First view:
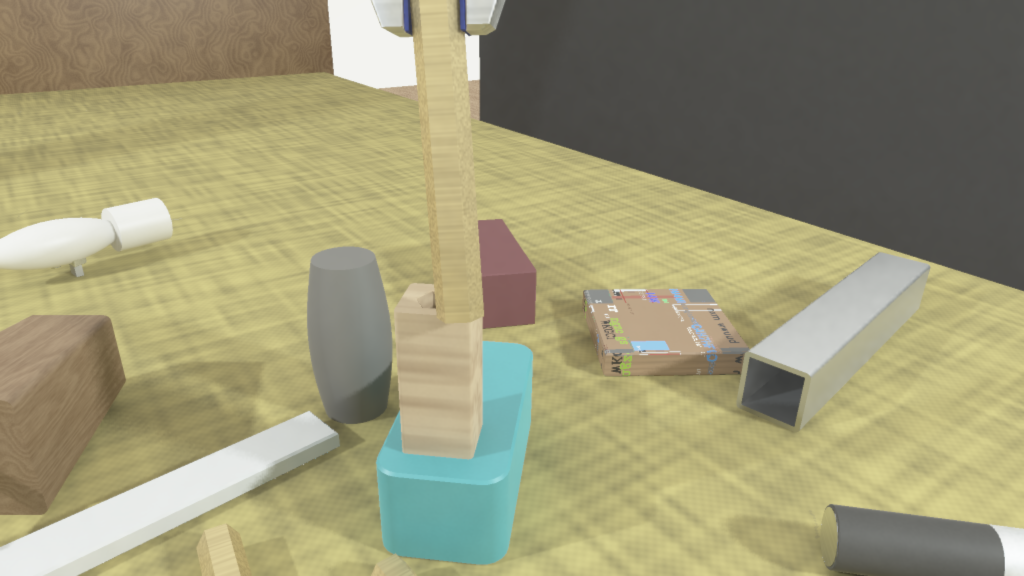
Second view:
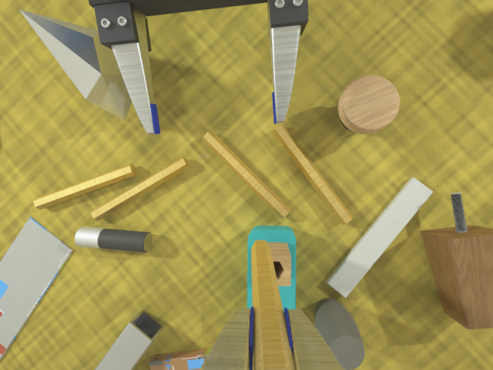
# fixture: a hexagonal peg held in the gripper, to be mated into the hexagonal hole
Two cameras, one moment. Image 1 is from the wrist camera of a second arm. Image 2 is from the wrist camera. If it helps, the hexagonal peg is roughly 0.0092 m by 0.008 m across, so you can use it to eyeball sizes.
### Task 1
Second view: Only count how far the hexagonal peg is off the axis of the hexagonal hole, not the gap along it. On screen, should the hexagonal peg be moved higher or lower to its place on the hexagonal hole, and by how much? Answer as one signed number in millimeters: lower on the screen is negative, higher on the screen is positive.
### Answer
-11 mm
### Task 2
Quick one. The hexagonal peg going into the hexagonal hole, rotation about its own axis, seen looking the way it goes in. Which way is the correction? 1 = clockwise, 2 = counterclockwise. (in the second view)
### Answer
1
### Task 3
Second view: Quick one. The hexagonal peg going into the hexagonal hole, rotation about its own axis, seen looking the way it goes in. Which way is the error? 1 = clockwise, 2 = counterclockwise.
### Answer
2
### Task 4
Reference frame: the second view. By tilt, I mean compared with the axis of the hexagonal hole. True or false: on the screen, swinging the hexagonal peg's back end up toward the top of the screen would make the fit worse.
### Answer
False
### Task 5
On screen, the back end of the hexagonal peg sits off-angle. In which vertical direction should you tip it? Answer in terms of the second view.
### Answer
Up
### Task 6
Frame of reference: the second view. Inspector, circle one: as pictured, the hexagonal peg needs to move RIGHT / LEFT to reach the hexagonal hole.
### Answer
Right
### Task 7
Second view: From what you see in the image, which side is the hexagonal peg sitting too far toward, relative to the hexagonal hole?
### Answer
The left
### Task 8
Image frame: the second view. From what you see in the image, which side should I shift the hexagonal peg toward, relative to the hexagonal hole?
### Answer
The right
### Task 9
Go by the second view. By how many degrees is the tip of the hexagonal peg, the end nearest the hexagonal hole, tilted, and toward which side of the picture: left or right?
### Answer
5° to the left
